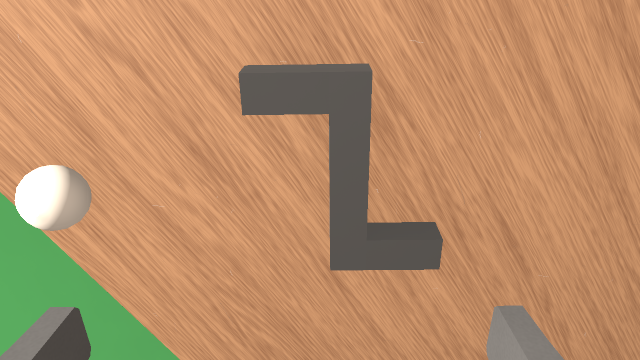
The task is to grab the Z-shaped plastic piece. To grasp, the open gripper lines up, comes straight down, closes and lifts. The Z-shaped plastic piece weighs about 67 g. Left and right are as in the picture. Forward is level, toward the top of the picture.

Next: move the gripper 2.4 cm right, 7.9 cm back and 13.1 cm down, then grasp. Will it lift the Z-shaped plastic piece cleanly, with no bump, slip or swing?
No

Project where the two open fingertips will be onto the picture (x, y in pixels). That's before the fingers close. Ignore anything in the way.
(261, 268) and (434, 268)

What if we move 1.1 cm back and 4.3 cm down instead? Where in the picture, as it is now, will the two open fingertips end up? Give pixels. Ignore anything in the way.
(151, 262) and (443, 260)

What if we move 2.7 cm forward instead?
(58, 238) and (509, 236)
